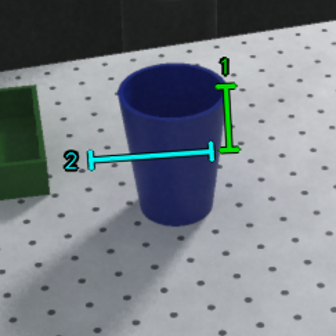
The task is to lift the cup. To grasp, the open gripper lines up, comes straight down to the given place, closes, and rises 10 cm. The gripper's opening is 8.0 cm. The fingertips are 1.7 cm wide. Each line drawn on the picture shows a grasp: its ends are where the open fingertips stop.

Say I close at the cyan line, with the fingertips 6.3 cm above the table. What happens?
A finger hits the cup on the way in.
